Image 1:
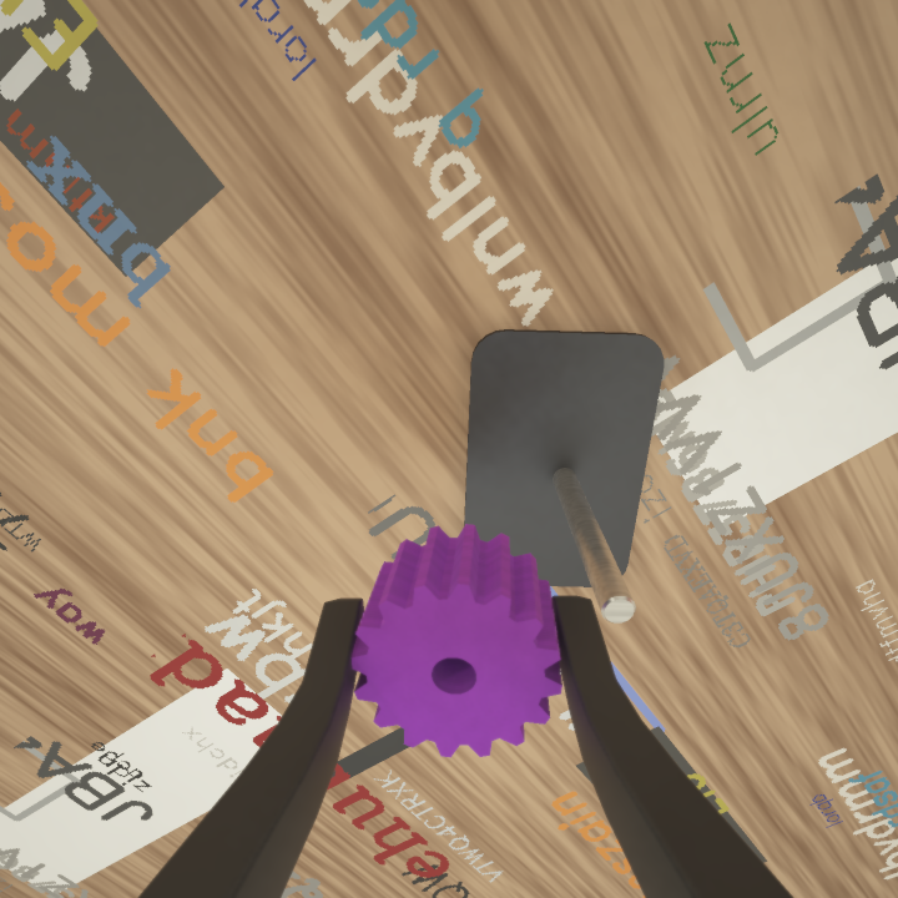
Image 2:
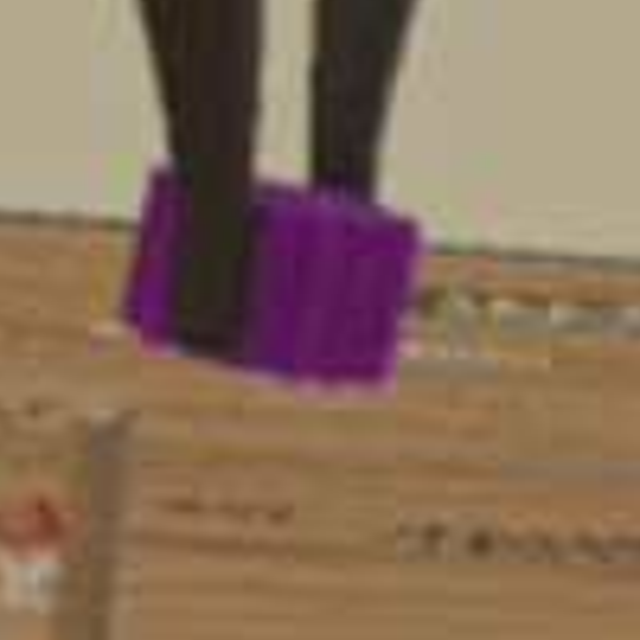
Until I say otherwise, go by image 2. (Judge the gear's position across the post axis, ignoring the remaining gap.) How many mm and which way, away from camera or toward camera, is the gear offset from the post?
25.4 mm away from the camera.
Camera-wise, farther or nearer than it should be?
Farther
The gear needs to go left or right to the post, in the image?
Left
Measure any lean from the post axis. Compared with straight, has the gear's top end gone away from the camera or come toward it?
Away
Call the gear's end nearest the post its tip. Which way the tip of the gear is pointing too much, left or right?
It points too much to the left.
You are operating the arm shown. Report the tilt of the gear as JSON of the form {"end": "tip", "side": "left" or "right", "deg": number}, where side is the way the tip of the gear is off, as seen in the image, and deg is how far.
{"end": "tip", "side": "left", "deg": 6}
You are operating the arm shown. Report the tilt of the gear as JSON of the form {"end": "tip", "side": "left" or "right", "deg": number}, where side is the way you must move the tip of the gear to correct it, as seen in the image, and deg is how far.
{"end": "tip", "side": "right", "deg": 6}
